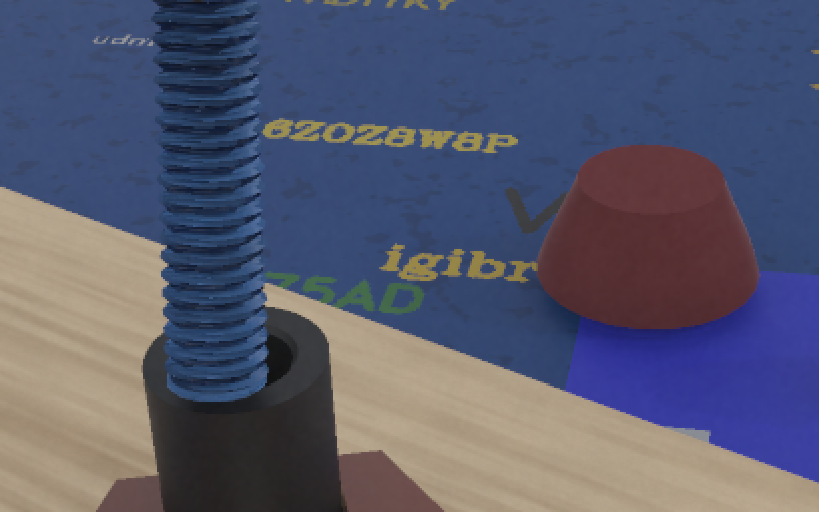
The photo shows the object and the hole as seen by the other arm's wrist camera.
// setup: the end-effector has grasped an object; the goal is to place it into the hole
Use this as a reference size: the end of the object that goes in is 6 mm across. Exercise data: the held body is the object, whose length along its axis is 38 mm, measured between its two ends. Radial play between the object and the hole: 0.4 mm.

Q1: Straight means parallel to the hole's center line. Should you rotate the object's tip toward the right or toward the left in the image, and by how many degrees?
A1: Toward the right, 5°
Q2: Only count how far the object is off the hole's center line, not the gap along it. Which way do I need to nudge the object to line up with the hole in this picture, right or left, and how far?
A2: Right, 1 mm
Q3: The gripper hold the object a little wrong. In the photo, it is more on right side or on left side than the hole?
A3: Left side
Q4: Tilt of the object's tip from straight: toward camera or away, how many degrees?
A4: Toward, 12°
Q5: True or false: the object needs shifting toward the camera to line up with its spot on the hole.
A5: False
